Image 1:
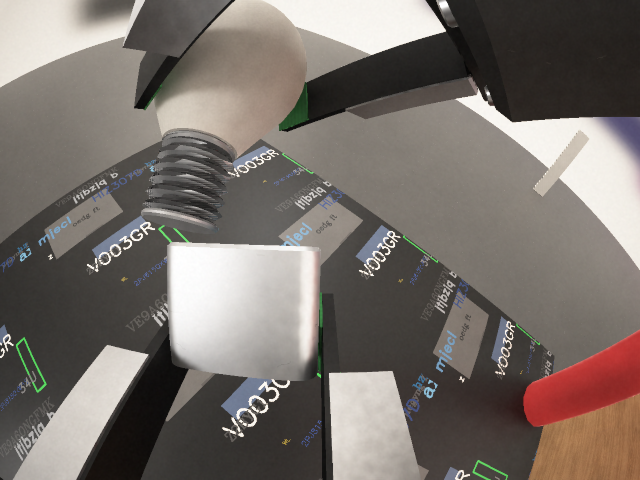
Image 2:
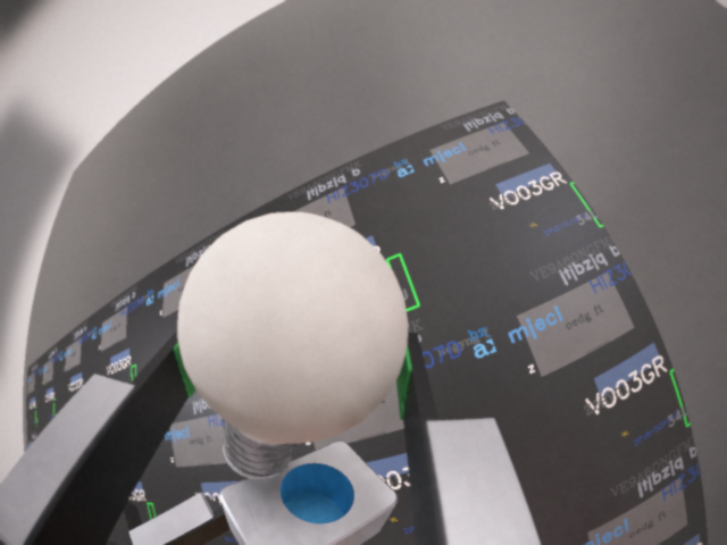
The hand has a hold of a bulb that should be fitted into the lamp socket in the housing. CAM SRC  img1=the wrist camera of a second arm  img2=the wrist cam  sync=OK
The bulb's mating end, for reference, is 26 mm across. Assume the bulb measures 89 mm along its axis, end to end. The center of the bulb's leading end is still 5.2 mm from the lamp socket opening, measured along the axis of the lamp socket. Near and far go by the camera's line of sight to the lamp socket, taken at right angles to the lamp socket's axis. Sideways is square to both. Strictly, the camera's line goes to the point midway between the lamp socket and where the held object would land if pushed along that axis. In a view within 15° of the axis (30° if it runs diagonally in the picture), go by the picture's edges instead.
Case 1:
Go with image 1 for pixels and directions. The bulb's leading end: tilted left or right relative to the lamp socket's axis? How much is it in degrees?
Left, 9.2°
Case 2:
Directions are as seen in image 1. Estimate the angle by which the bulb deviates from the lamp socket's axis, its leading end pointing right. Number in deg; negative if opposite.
-9.2
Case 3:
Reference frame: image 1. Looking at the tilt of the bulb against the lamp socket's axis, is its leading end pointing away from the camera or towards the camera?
Towards
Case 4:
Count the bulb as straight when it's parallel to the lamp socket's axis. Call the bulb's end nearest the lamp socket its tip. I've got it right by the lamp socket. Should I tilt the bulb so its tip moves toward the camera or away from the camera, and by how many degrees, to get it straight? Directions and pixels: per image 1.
Tip away from the camera, 4.9°
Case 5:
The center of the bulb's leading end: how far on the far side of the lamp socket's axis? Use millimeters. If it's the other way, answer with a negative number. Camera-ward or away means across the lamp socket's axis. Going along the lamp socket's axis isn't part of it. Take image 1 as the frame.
-3.8
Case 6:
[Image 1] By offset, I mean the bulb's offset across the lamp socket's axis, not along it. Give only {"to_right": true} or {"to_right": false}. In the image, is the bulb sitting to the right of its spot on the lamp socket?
{"to_right": false}
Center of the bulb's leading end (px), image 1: (178, 225)
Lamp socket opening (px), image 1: (259, 245)
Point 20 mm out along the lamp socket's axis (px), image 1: (261, 184)
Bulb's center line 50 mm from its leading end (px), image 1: (220, 89)
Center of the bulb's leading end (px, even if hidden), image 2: (255, 452)
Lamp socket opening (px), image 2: (317, 491)
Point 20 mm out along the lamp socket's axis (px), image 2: (323, 463)
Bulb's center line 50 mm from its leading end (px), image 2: (283, 355)
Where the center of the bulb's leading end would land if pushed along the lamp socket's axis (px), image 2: (256, 459)
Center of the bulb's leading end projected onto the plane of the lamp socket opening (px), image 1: (177, 242)
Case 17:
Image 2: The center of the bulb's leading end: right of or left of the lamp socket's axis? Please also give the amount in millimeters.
Left, 23.1 mm
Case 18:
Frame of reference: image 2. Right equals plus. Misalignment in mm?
-23.1 mm
